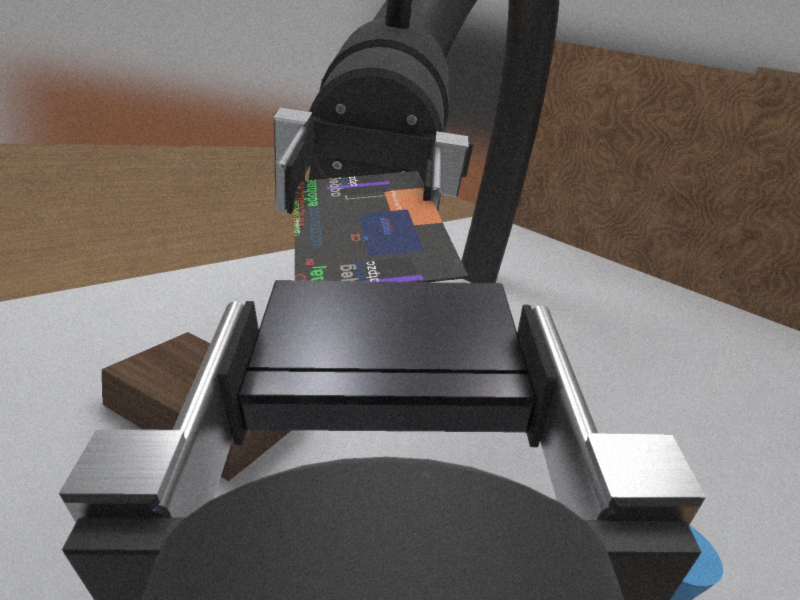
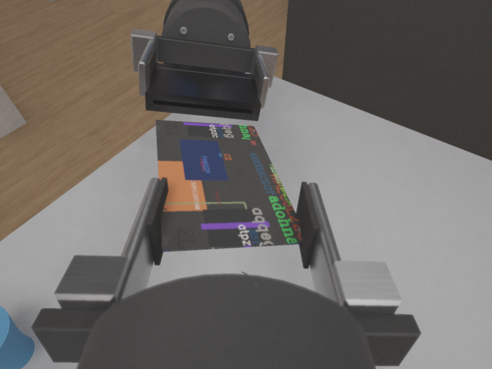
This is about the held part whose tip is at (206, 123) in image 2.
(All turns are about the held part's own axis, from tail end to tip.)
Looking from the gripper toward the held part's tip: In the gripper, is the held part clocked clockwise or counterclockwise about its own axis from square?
clockwise

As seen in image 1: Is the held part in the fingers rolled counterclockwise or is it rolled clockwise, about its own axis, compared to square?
counterclockwise
